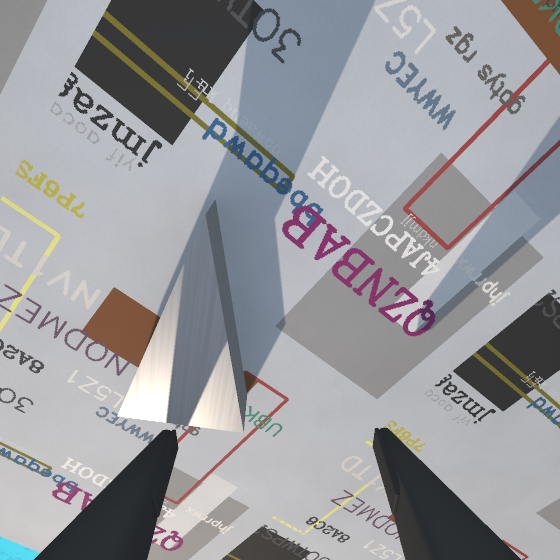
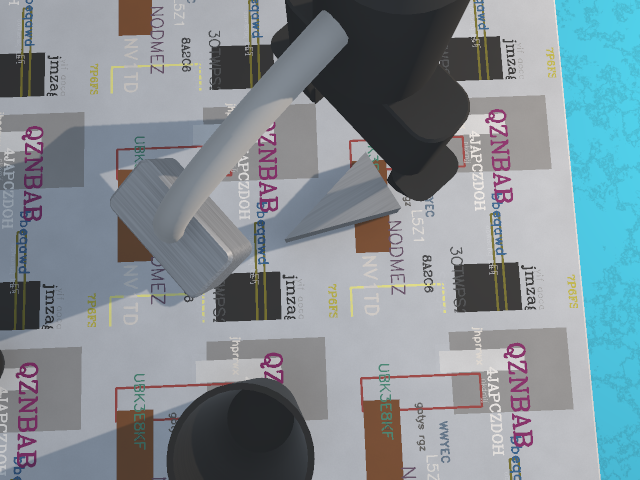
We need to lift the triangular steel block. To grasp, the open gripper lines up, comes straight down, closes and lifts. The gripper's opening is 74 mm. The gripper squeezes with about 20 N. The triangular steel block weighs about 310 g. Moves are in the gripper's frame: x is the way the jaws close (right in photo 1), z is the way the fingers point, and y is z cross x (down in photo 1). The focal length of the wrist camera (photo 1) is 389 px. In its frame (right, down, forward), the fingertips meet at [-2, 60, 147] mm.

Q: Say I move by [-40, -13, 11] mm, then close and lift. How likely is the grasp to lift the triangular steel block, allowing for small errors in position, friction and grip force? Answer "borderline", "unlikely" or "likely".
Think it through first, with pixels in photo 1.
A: Open fingertips: [77, 390] and [268, 389]
Their height above the table: 11 mm
Way in: clear.
The fingers overlap it by 10 mm from their tips.
Width at the pads: 44 mm
Once gripped, the pads press on it head-on.
Weight: about 310 g
Center of mass: [193, 348], 21 mm horizontally from the middle of where it's gripped
The pads can hold that.
Answer: likely

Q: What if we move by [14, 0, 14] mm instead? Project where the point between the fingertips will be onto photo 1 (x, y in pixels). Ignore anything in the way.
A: [309, 411]
